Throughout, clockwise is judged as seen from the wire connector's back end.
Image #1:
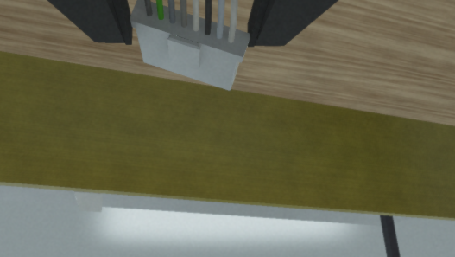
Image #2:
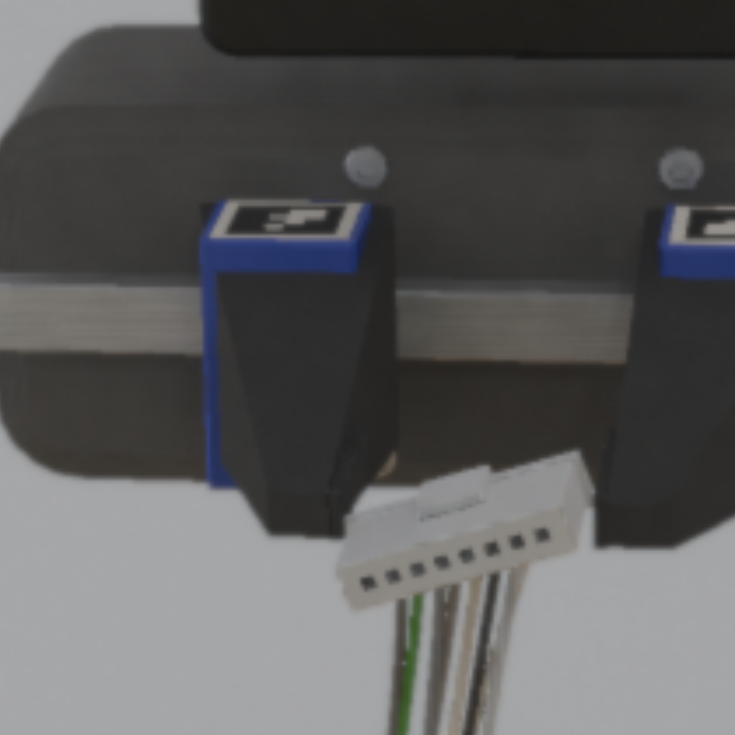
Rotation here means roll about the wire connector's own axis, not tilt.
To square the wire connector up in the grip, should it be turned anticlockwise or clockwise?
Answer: anticlockwise
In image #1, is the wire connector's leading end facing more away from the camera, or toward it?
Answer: away
